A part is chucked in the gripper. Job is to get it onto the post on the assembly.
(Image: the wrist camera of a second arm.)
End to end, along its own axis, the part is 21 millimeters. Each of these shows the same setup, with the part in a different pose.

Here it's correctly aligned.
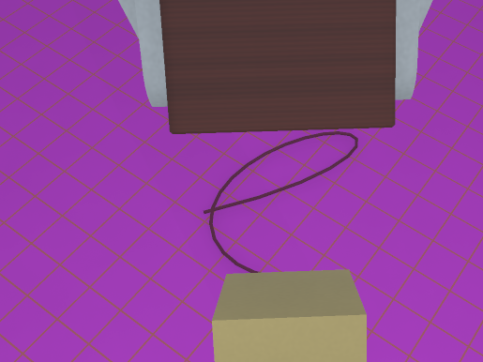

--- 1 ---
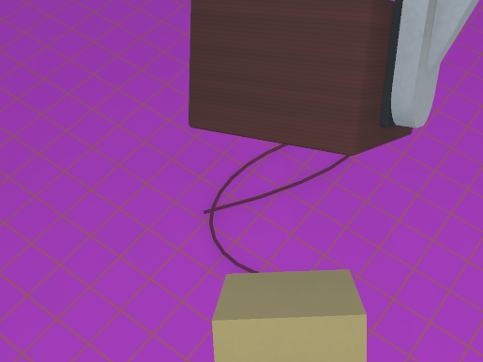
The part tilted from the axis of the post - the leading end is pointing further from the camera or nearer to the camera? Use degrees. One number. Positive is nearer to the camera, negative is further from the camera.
-6
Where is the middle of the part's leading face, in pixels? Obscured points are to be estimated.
(306, 130)

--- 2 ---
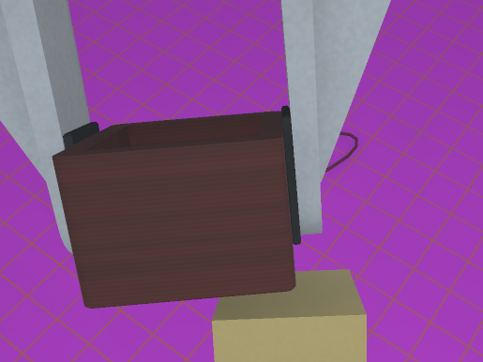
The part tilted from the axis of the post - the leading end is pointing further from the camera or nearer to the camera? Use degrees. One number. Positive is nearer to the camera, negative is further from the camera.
-5
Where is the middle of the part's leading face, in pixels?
(202, 261)
